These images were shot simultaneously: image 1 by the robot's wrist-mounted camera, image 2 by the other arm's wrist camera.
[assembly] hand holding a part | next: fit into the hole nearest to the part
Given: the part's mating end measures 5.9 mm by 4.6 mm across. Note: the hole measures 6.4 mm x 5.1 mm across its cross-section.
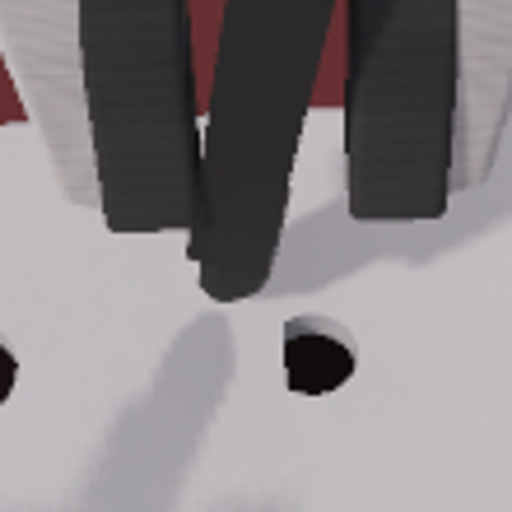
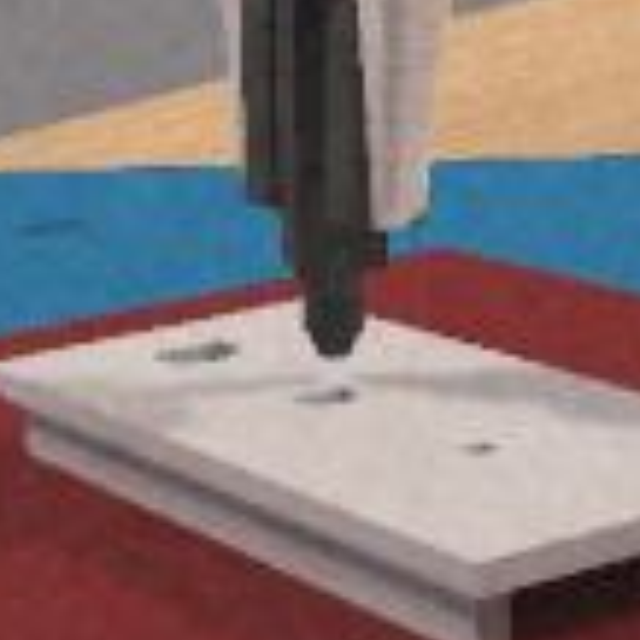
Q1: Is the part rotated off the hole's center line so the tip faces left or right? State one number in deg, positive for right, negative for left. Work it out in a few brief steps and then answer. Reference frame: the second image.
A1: Tip at (334, 354)
10 mm back along its center line: (333, 252)
If it were straight, that would be at (326, 249)
The difference has a component of 7.1 px right
At about 10.79 px/mm, that's 7.1 / 10.79 = 0.7 mm
Its rear end leans asin(0.7 / 10) = 4° that way, so its tip points left
So: -4
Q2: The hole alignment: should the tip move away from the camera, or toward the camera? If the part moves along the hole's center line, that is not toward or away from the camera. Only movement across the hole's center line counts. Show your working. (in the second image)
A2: The second image: tip at (334, 354), hole at (325, 396)
The first image: tip at (224, 284), hole at (312, 354)
Let g be the gap along the axis, d the offset away from the second image's camera, and s the offset to the right in the second image
s ≈ 1.1 mm
In the second image it looks 3.8 mm out along the axis: 0.97 g + 0.25 d = 3.8
In the first image it looks -6.0 mm across the axis (right is positive): -0.88 d + 0.47 s = -6.0
Solving: g = 2.0 mm, d = 7.4 mm
So: toward
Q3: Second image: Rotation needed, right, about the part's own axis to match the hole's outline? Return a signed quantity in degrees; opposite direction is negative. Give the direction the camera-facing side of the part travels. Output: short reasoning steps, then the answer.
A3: Across its tip, its midline runs from (319, 356) to (348, 352)
Matched to the hole, that would run from (321, 357) to (347, 351)
So it's rolled about 14° left
So: 14
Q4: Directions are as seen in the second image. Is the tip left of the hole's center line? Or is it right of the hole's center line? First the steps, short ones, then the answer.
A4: Tip at (334, 354), hole at (325, 396)
Gap along the axis ≈ 2.1 mm
Pushed straight in, it lands at (335, 375)
Its miss has a component of 11.4 px right
Scale that way ≈ 10.78 px/mm
Offset = 11.4 / 10.78 = 1.1 mm
So: right
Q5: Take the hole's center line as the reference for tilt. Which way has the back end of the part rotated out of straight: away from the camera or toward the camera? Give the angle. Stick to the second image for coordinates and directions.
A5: Toward the camera, 8°
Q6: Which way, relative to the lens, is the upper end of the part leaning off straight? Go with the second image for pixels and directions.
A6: Toward the lens
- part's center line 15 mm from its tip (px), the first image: (250, 161)
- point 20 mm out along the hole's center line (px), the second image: (308, 178)
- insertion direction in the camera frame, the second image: [0.08, 0.96, 0.25]
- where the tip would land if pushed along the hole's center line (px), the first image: (225, 300)
